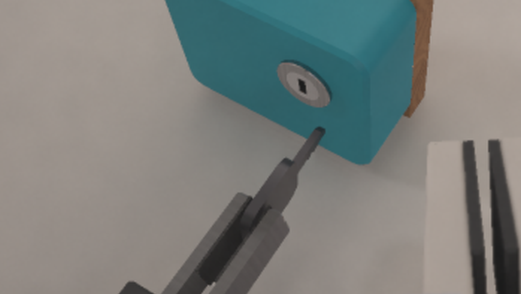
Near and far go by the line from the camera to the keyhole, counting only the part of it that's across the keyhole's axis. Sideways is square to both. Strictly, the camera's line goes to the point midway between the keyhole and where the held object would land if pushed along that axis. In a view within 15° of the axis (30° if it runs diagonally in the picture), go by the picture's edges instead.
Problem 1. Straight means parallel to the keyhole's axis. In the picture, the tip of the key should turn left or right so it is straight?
right
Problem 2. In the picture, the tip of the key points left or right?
left
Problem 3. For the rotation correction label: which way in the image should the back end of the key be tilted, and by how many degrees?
Left, 2°
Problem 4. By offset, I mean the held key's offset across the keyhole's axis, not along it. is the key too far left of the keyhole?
no
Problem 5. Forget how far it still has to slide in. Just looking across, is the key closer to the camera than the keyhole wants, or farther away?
farther away
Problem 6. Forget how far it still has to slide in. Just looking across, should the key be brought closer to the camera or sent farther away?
closer
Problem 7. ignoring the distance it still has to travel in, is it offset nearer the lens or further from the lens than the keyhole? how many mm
further from the lens, 4.9 mm
